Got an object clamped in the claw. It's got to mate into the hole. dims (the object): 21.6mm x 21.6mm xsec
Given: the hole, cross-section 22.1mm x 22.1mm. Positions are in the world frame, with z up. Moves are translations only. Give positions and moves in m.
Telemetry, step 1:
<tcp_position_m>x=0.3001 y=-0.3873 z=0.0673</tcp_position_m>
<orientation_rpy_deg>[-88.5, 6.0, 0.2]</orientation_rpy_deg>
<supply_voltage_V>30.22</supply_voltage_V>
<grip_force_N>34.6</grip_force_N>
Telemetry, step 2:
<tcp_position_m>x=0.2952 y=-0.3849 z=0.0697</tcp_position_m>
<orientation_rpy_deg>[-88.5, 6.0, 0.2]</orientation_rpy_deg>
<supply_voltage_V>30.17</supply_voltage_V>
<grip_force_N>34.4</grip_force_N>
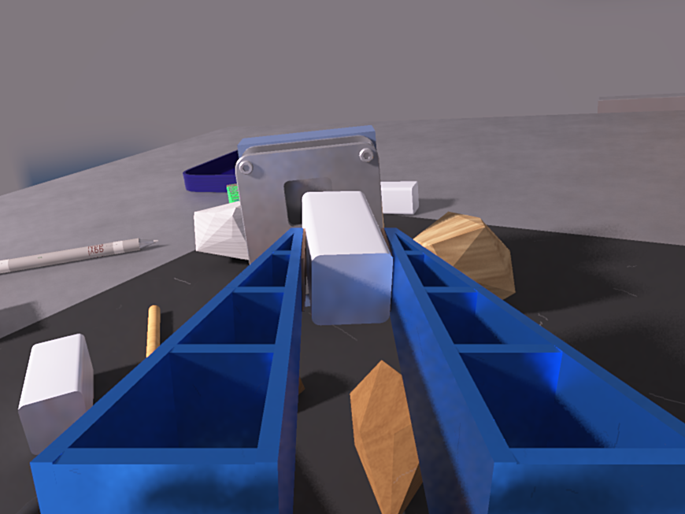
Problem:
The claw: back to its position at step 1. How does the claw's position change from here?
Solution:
x=0.0049 y=-0.0024 z=-0.0024
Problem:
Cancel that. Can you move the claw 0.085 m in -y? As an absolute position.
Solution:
x=0.2952 y=-0.4699 z=0.0697
